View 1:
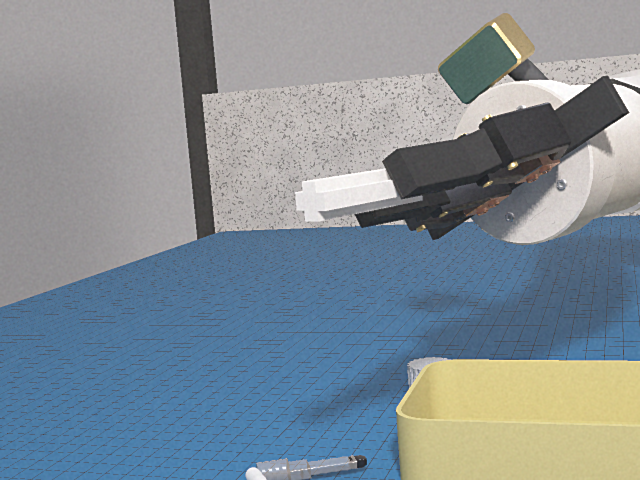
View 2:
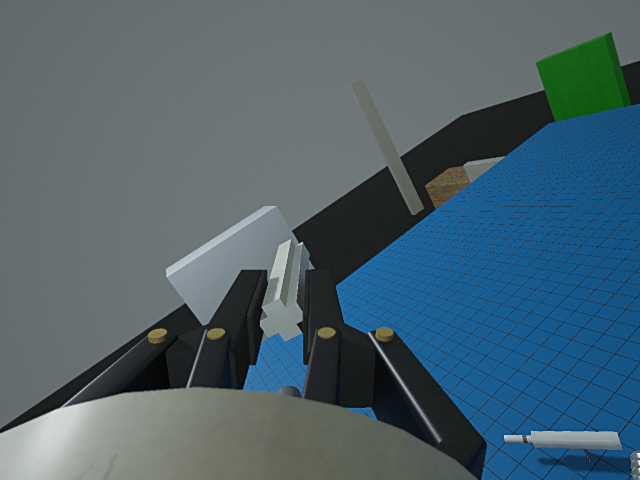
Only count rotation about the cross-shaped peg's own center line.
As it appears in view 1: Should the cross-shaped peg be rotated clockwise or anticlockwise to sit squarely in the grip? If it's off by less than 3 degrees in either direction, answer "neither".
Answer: anticlockwise
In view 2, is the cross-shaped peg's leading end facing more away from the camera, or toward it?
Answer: away
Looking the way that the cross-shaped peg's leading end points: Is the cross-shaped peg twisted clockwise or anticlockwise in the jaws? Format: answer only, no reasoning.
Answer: anticlockwise
